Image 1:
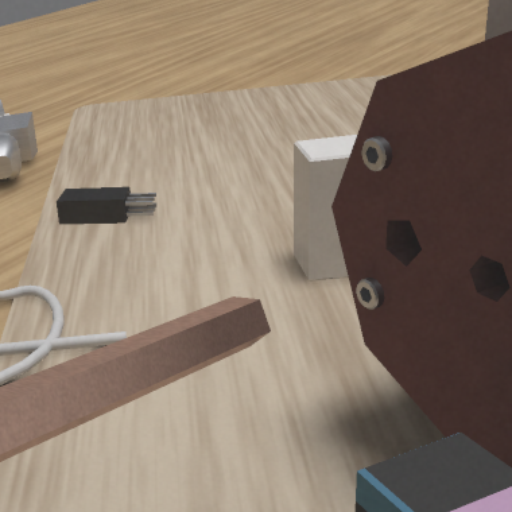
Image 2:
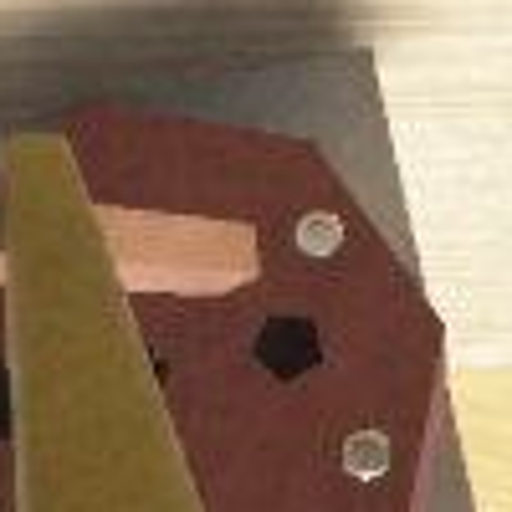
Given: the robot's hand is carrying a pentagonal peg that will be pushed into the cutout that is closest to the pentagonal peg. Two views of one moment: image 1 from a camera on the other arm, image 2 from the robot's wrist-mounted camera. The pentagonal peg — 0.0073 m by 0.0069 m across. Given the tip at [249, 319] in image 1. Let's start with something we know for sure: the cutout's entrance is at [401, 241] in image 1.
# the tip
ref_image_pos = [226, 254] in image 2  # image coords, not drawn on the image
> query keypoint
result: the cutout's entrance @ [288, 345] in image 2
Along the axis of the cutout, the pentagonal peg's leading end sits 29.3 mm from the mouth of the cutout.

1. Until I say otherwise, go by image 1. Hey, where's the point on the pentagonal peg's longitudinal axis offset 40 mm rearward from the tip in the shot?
[18, 417]

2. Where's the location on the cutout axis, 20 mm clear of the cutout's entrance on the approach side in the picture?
[291, 276]

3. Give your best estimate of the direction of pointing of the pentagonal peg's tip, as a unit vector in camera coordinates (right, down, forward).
[0.74, -0.23, 0.63]

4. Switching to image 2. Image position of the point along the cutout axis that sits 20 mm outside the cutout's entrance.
[272, 299]

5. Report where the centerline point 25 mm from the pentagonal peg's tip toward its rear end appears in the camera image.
[109, 243]

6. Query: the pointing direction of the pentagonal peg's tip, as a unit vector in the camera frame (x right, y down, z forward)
[0.51, 0.09, 0.85]

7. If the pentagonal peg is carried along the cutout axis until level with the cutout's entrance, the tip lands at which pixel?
[254, 327]

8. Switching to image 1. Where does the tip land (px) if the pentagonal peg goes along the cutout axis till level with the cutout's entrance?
[415, 263]

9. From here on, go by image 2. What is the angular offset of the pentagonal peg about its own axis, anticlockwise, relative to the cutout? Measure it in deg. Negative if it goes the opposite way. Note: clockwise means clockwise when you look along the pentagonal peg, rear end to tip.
-5.9

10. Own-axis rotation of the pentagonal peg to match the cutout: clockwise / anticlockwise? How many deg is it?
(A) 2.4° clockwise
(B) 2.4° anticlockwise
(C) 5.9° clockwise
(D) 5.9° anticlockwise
D

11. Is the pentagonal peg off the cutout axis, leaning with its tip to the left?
no

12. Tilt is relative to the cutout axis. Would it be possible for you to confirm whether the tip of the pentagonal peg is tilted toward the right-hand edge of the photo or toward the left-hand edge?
It is tilted toward the right-hand edge.

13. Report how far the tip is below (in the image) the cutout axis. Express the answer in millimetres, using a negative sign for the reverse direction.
-2.1

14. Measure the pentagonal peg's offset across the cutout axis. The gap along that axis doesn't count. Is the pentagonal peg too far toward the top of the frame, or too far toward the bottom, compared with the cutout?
Too far toward the top

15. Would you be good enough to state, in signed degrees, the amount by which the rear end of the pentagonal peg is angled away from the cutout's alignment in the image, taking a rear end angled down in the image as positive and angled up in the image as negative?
+11.2°
